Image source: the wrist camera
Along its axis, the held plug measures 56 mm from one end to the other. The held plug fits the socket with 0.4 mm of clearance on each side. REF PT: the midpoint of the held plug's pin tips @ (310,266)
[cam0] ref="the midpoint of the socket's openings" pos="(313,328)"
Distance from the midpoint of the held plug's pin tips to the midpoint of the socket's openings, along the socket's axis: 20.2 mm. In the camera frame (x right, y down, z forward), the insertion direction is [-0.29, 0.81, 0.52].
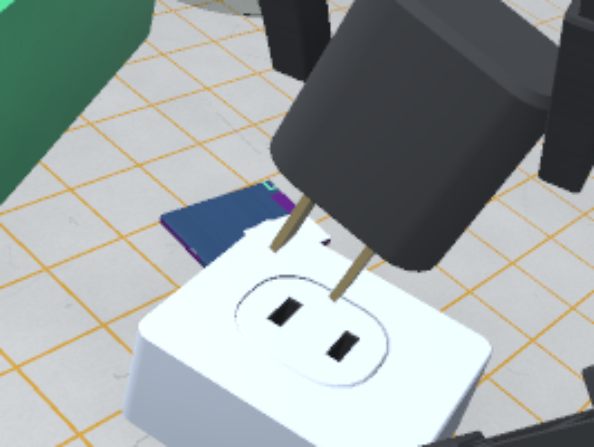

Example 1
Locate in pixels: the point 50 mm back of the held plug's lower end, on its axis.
(462,50)
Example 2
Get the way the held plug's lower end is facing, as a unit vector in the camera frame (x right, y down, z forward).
[-0.49, 0.67, 0.56]
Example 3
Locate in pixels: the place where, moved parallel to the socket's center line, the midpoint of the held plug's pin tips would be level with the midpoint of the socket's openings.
(283,351)
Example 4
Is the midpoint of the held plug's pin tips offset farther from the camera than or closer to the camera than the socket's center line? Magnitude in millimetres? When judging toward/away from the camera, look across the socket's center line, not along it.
closer, 8 mm
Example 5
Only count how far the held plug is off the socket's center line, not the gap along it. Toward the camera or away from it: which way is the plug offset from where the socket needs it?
Toward
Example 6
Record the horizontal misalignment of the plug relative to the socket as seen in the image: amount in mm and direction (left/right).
4 mm left
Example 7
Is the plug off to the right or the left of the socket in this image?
The left
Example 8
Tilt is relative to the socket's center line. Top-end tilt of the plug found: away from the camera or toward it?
The top end is tilted 5° toward the camera.
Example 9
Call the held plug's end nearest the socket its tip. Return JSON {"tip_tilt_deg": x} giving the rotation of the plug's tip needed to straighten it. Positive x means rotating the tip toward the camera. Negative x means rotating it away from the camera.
{"tip_tilt_deg": 5}
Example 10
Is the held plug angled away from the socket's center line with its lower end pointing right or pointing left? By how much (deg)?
left, 13°
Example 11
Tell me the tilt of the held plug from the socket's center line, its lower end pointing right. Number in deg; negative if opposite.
-13
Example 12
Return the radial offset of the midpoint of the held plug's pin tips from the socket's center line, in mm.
9 mm
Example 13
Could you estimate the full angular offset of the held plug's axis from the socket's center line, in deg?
14°
